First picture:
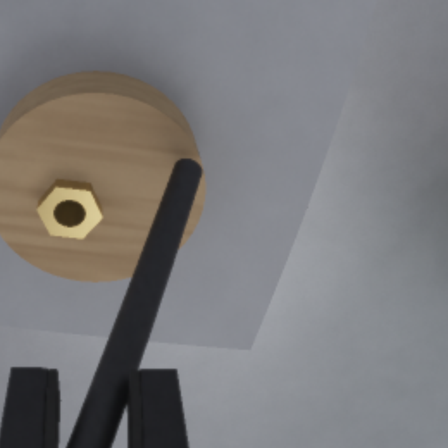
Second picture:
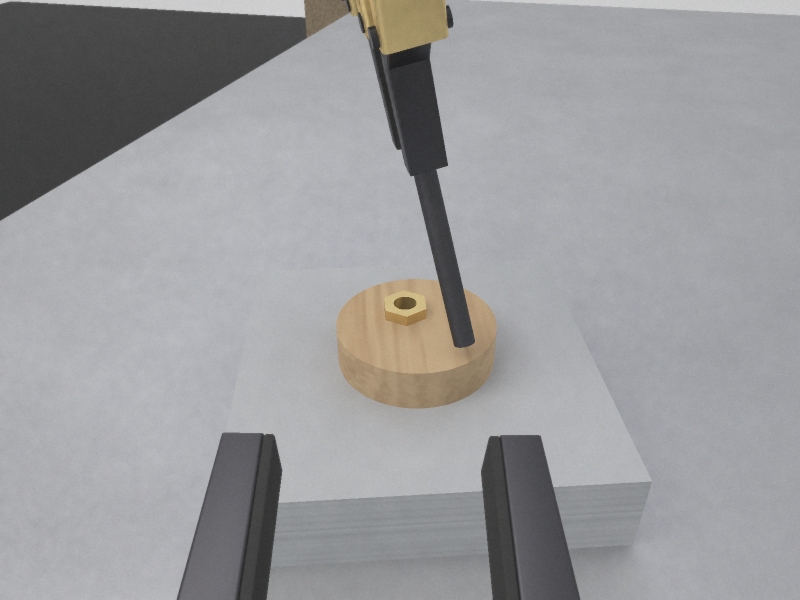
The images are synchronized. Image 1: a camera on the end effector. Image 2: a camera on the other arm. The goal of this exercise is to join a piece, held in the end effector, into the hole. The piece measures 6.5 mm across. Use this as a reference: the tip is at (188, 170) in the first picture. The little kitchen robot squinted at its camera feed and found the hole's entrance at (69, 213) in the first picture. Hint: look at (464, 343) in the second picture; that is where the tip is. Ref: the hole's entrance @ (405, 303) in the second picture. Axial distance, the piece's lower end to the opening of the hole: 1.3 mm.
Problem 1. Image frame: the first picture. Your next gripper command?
Tilt the piece's tail end 19° to the right and 9° toward the viewer, pivoting on its tip. Move the piece 27.2 mm to the left and 10.2 mm away from the viewer. Then guide it straight in.
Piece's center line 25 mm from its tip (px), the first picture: (160, 249)
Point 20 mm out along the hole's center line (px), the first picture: (65, 267)
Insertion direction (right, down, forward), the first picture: [-0.01, -0.59, 0.81]
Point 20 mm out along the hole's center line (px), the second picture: (405, 249)
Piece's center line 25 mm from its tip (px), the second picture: (446, 264)
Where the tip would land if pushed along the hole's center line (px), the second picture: (464, 346)
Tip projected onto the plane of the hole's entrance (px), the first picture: (187, 167)
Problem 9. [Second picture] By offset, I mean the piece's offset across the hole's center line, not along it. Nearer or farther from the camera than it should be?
nearer
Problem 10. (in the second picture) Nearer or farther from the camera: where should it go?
farther
